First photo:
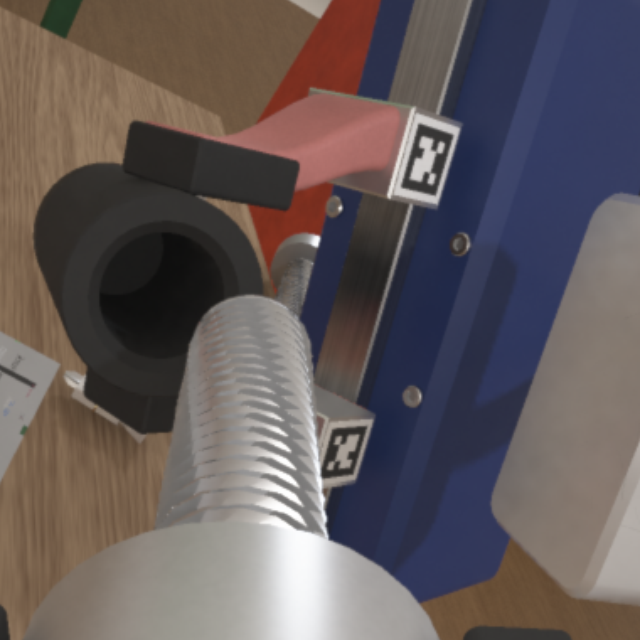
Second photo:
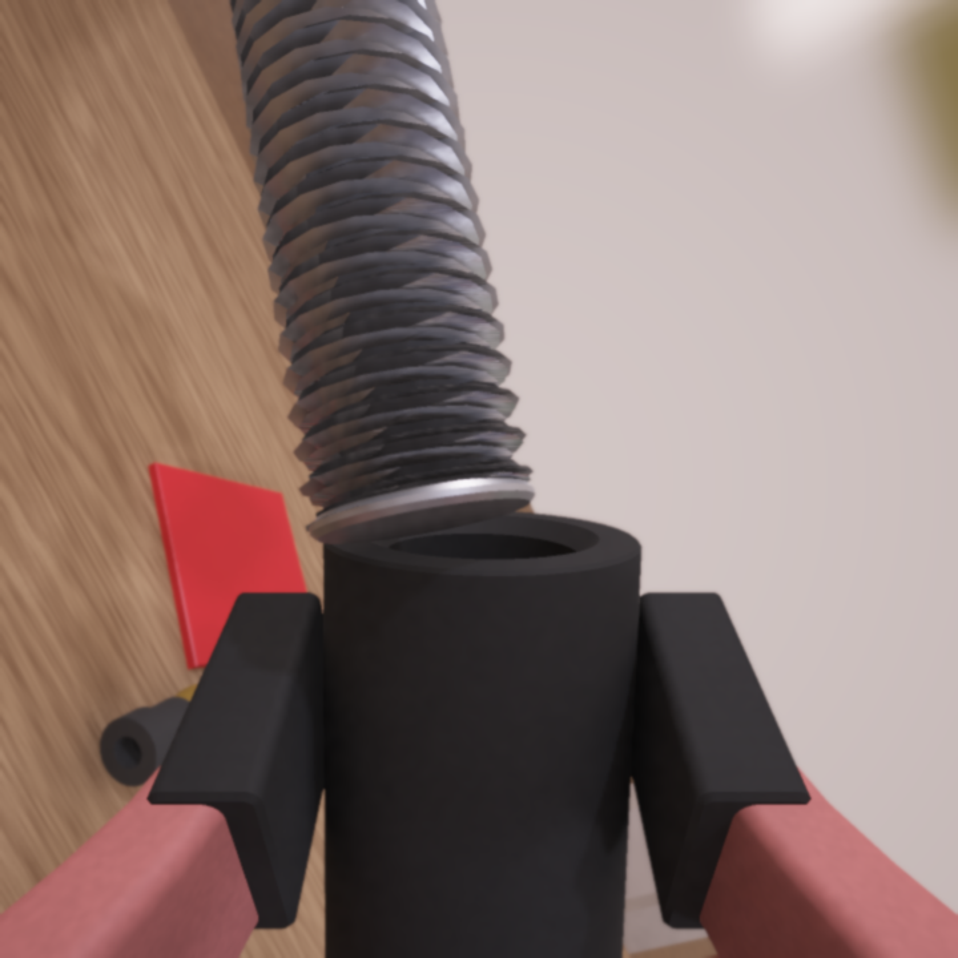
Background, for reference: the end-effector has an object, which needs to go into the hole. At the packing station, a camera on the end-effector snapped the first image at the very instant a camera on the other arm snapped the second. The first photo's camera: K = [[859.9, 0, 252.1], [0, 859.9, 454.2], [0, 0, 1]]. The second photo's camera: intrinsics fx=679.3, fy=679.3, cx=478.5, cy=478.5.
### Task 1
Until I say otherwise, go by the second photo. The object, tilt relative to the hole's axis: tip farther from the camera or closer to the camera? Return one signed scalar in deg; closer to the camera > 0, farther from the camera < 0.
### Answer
16
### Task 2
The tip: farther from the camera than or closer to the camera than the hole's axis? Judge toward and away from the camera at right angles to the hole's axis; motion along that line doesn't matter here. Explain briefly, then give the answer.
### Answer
The second photo: tip at (425, 522), hole at (482, 533)
The first photo: tip at (250, 348), hole at (165, 299)
Let g be the gap along the axis, d the offset away from the second photo's camera, and s the offset to the right in the second photo
s ≈ -5.4 mm
In the second photo it looks 0.8 mm out along the axis: 0.98 g + 0.19 d + 0.01 s = 0.8
In the first photo it looks 15.2 mm out along the axis: 0.29 g - 0.76 d - 0.58 s = 15.2
Solving: g = 3.7 mm, d = -14.5 mm
Answer: Closer
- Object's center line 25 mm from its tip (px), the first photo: (246, 421)
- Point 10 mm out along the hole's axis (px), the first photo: (179, 314)
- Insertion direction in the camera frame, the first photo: [-0.29, -0.37, 0.88]
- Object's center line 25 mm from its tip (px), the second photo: (378, 253)
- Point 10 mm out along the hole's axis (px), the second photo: (484, 439)
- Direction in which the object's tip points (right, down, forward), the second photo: [0.19, 0.97, -0.16]
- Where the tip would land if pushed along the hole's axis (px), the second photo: (425, 564)
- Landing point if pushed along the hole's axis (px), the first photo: (244, 343)
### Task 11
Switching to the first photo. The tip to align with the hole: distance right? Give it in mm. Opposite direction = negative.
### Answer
-13.1
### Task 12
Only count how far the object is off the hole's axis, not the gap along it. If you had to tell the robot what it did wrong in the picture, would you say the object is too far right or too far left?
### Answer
I'd say it's too far right.
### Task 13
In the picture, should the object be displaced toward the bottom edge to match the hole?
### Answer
No
